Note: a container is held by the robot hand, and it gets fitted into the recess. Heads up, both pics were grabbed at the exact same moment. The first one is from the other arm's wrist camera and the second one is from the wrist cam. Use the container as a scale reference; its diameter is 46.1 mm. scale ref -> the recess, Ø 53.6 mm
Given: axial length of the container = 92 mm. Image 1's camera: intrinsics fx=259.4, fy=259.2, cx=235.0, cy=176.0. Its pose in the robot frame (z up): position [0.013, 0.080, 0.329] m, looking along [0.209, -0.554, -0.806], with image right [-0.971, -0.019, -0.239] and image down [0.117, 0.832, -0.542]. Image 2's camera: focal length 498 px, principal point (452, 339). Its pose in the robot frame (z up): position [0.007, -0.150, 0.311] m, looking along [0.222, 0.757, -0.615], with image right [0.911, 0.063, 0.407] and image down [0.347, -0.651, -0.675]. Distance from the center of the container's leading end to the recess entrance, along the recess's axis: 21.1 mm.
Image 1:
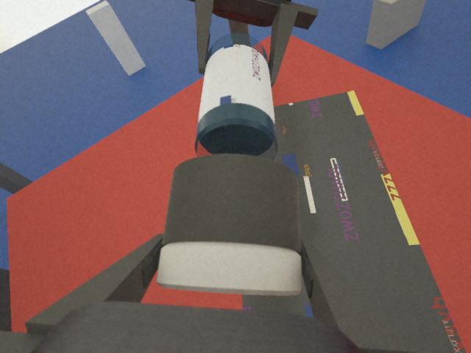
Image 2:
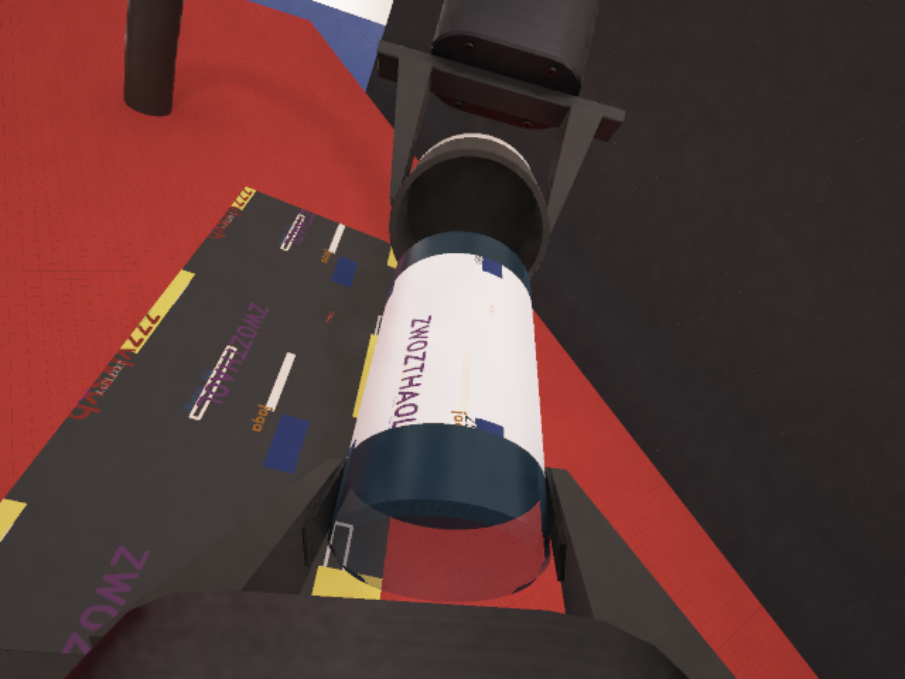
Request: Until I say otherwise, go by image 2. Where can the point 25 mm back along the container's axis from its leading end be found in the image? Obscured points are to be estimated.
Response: (456, 338)
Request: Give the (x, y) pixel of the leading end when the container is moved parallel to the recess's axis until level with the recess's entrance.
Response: (463, 266)
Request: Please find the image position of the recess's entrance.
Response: (468, 233)
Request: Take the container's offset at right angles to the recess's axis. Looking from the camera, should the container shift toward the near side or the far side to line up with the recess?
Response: Near side
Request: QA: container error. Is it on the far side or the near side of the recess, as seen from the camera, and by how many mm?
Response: Far side, 12.5 mm
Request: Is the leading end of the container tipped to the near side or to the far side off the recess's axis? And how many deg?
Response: near side, 15.4°
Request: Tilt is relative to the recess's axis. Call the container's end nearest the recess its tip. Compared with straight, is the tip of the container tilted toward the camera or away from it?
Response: The tip is tilted 15.4° toward the camera.
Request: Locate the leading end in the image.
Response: (461, 287)
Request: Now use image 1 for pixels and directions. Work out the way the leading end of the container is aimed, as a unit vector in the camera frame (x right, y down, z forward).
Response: [-0.01, 0.80, -0.60]
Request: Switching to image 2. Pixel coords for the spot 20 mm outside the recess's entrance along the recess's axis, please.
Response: (466, 251)
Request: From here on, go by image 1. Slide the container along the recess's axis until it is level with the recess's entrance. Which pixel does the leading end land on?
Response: (234, 188)
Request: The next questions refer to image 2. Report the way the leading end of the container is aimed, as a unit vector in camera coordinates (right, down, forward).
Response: [0.07, -0.69, 0.72]
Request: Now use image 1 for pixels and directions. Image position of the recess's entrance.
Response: (235, 180)
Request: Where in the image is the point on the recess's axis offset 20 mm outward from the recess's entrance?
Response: (237, 143)
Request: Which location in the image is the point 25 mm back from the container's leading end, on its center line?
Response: (236, 122)
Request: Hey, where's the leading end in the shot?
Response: (236, 152)
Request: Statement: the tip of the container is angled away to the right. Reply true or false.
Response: true
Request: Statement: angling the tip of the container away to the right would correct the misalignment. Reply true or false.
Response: false
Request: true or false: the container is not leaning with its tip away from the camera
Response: true
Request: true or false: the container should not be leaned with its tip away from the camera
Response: false
